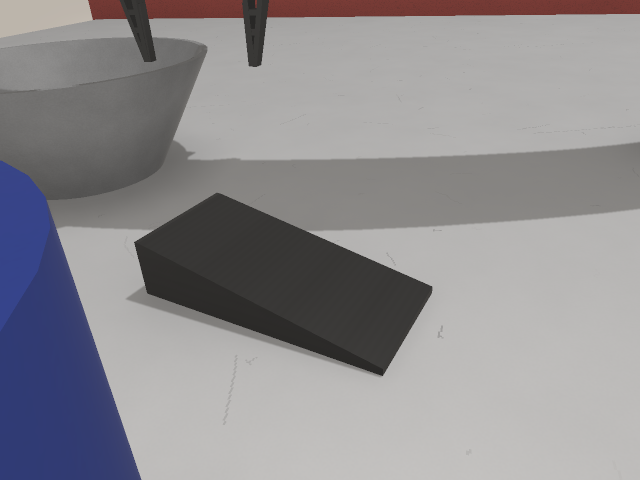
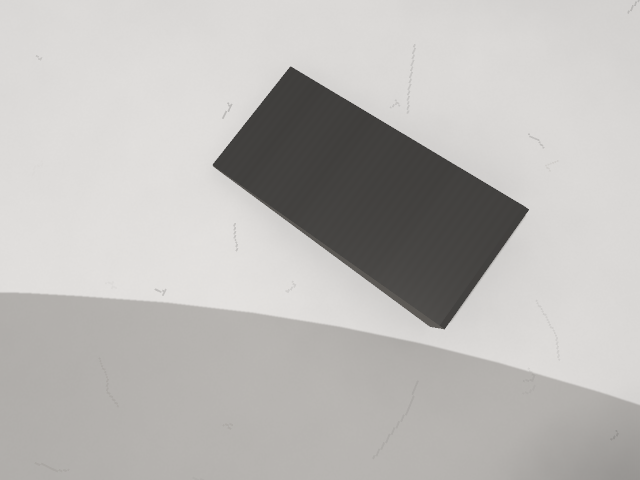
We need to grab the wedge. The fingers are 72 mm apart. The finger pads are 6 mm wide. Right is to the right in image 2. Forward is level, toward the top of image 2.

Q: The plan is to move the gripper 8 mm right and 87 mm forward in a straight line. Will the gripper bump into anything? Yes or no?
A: No
